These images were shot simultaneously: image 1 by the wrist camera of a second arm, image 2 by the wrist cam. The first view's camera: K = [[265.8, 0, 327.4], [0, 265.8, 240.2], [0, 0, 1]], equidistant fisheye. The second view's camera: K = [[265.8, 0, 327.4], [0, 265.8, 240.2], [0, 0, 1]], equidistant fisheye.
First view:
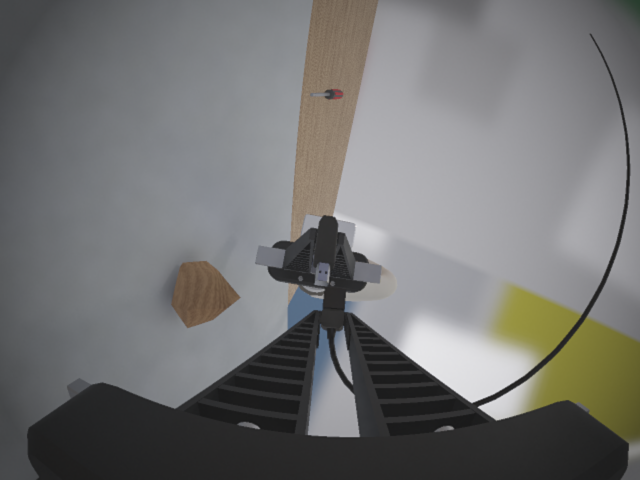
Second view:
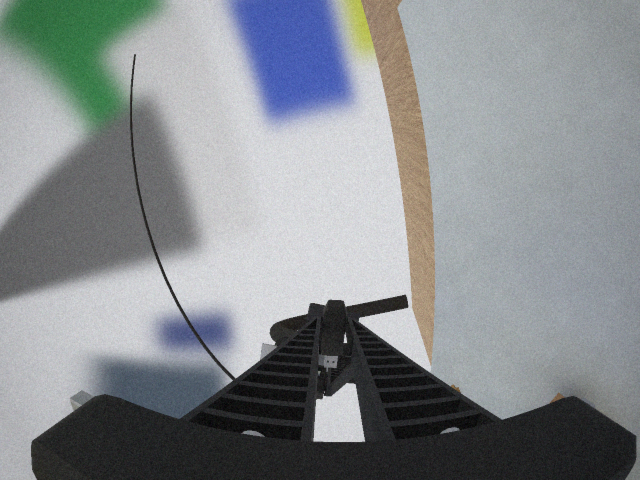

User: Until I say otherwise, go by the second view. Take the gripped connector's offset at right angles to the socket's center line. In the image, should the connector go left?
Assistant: Yes
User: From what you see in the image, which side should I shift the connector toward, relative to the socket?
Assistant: The left
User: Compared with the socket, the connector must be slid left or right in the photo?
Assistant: Left
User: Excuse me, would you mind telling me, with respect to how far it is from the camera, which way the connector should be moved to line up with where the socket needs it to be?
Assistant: Nearer the camera
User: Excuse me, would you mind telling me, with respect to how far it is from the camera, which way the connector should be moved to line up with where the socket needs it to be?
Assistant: Nearer the camera
